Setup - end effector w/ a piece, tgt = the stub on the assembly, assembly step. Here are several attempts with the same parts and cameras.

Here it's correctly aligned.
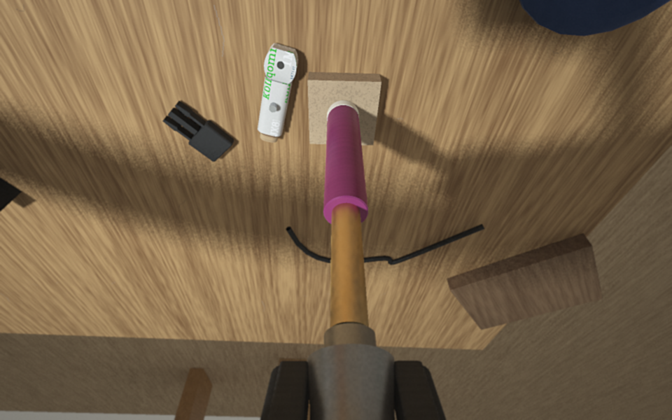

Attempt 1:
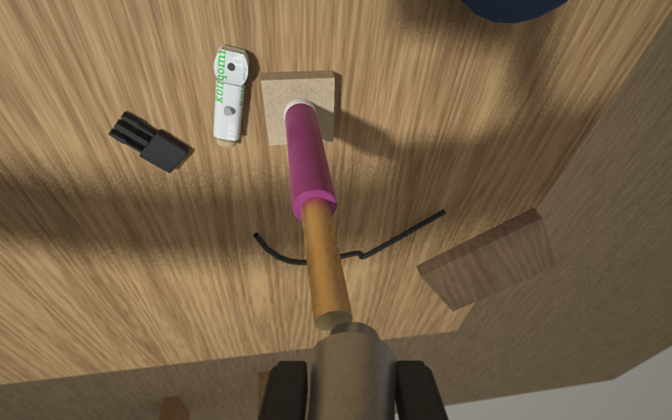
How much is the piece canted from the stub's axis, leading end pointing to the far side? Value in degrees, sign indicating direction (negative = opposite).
16
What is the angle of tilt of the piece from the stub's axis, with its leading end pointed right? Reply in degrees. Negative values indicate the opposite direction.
12
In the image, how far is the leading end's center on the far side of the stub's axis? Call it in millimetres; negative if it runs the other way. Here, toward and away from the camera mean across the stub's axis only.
6.7

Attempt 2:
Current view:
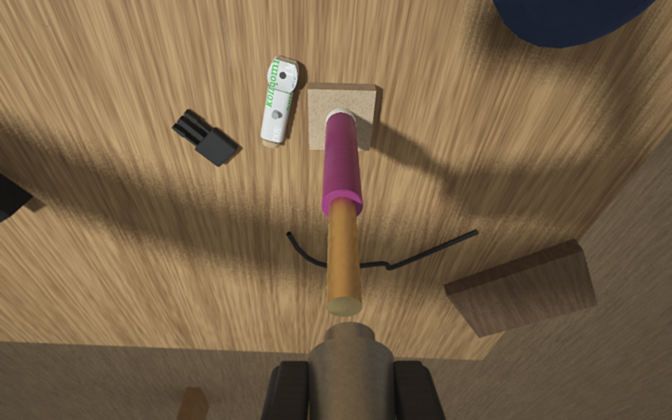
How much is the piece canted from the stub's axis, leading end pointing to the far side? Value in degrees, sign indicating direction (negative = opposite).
6
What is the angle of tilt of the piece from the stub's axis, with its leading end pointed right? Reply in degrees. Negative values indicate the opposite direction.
0
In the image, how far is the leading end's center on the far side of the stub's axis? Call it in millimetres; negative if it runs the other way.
0.0

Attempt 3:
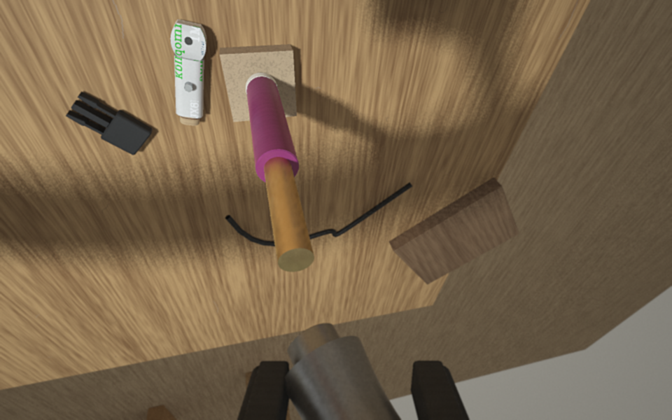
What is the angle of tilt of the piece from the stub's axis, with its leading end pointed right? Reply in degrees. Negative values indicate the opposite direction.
-15
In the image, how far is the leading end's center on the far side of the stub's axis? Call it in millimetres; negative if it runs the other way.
11.8

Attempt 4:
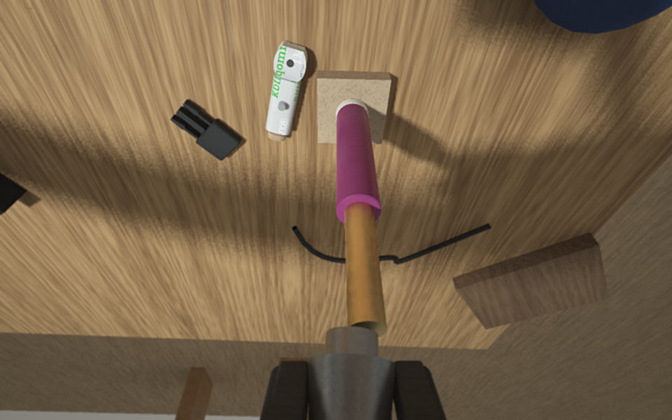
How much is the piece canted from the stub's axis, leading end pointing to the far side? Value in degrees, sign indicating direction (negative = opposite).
-10
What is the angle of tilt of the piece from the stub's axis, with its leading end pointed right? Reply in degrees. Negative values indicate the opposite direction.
4
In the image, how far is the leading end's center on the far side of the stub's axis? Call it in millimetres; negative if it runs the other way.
-1.6

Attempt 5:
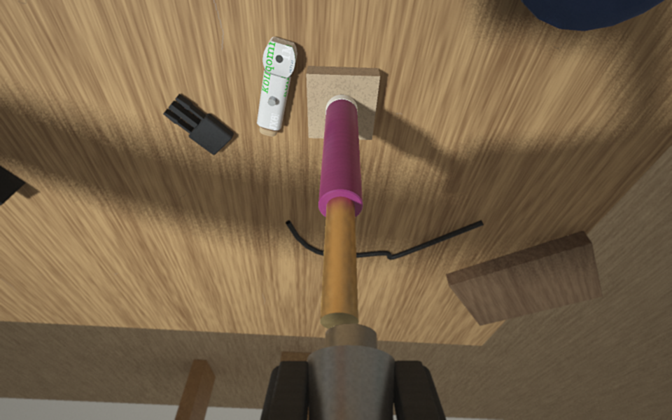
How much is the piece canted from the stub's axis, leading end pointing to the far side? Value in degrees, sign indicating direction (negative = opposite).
-1
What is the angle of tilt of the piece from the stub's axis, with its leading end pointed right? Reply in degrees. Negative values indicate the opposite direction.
1
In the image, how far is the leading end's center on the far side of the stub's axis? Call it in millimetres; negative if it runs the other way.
0.0

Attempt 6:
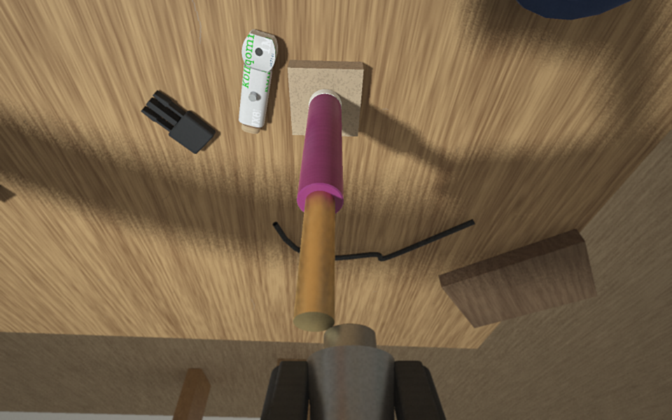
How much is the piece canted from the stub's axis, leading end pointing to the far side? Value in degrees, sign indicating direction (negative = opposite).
-2
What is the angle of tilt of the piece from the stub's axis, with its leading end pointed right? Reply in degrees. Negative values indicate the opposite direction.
0
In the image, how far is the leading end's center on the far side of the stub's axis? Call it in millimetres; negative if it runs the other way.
7.9
